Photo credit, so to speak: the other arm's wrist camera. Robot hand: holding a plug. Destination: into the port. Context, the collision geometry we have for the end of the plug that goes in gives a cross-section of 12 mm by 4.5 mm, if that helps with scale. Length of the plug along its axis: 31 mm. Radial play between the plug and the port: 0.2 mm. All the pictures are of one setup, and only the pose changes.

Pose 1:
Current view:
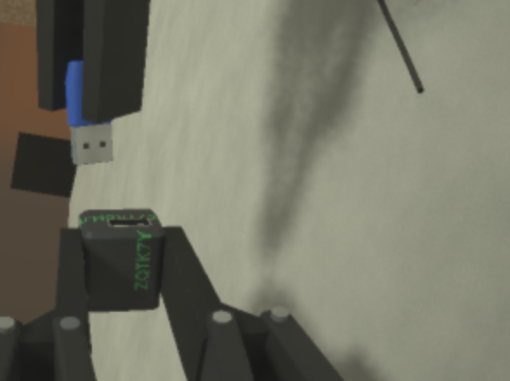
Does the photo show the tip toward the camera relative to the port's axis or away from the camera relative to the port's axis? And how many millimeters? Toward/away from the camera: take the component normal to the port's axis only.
away, 3.5 mm
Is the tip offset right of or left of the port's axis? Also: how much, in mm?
left, 11.9 mm
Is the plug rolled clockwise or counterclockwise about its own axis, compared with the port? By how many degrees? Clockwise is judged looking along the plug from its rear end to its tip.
counterclockwise, 13°
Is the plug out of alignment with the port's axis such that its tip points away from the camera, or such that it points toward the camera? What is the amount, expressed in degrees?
toward, 7°
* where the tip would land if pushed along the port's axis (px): [91, 216]
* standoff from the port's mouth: 18.5 mm

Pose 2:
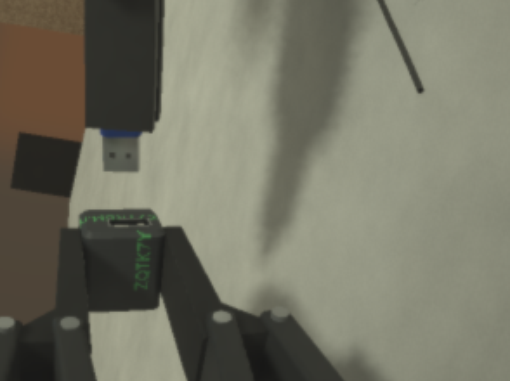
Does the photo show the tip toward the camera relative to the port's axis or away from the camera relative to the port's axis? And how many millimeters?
away, 14.6 mm
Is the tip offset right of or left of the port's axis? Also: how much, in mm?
left, 3.1 mm
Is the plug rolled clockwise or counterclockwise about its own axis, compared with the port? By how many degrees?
clockwise, 19°
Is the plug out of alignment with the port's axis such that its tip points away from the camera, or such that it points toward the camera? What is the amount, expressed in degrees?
toward, 2°
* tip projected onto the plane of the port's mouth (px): [120, 204]
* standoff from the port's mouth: 12.2 mm

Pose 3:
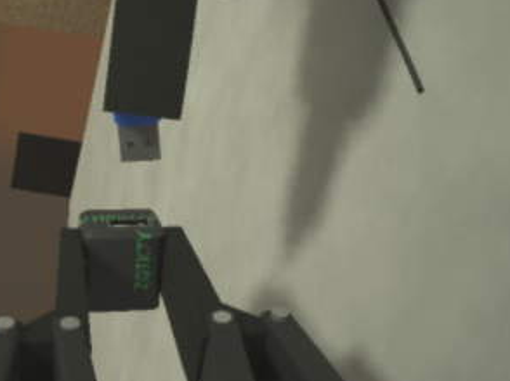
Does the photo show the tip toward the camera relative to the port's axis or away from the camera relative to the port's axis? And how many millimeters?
toward, 2.3 mm
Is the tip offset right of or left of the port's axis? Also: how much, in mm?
right, 2.7 mm
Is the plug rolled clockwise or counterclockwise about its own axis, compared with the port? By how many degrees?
clockwise, 13°
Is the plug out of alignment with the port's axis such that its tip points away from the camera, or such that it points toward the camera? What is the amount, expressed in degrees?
away, 7°
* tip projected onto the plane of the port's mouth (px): [137, 225]
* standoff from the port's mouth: 22.0 mm

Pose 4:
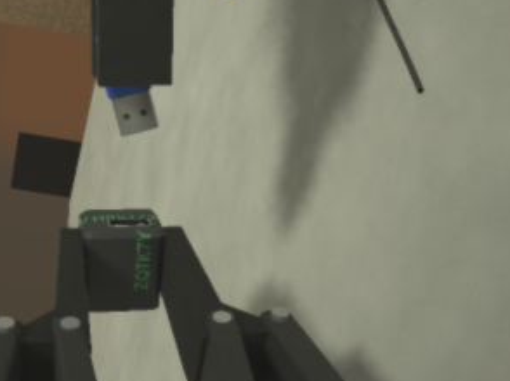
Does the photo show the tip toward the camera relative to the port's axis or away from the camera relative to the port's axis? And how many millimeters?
away, 4.8 mm
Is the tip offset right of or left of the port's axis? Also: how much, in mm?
right, 2.2 mm
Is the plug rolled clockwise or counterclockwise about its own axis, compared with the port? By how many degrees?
clockwise, 16°
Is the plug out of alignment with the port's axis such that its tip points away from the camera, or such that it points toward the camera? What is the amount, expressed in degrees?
toward, 3°
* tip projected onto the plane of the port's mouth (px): [136, 216]
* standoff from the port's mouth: 28.6 mm
